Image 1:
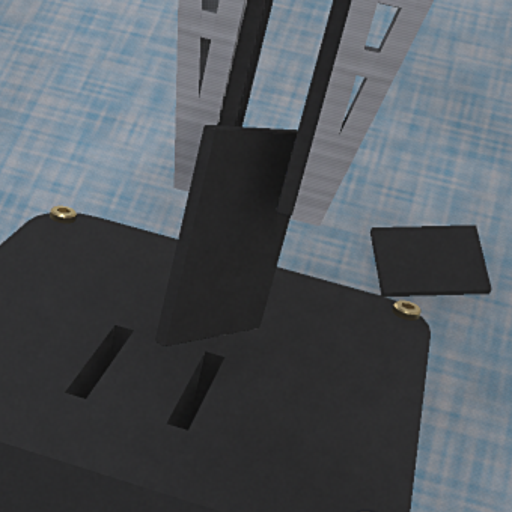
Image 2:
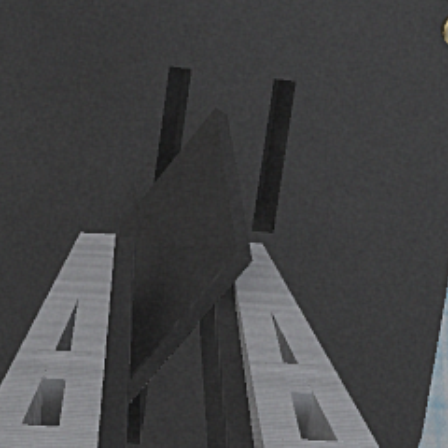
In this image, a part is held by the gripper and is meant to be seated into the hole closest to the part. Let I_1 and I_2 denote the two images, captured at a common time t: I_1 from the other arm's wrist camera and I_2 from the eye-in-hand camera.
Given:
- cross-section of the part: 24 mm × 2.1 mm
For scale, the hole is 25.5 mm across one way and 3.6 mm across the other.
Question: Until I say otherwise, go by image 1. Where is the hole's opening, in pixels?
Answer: (197, 388)
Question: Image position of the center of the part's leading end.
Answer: (209, 334)
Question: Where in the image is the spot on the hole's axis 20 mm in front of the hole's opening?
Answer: (222, 278)
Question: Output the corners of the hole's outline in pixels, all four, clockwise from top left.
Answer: (205, 351), (224, 357), (188, 430), (166, 423)
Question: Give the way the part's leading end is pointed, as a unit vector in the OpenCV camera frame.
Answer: [-0.21, 0.87, 0.45]
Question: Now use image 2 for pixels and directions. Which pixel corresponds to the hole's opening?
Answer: (170, 144)
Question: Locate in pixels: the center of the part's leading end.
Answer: (172, 170)
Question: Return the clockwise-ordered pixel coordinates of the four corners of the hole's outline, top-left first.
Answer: (169, 66), (191, 68), (170, 222), (148, 219)
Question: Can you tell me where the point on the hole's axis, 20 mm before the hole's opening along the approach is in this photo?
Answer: (175, 201)
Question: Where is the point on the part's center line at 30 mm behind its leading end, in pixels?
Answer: (177, 321)
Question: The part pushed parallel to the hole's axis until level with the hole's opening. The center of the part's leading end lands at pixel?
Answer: (169, 144)
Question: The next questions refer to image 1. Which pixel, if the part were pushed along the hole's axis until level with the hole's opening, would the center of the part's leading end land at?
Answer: (197, 388)
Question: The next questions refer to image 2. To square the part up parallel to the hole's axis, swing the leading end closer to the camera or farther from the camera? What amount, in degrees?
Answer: farther, 9°
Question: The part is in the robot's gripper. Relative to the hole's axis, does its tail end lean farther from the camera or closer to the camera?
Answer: farther
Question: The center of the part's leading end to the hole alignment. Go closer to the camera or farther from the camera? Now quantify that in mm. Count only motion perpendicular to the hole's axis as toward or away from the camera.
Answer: farther, 0.1 mm
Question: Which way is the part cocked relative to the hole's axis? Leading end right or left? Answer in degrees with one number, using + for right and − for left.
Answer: 2
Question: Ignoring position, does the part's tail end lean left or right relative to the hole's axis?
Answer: left
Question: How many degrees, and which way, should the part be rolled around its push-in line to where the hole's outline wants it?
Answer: 28° counterclockwise.
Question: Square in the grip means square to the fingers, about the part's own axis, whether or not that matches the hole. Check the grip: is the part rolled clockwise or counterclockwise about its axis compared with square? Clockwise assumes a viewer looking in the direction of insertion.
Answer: clockwise
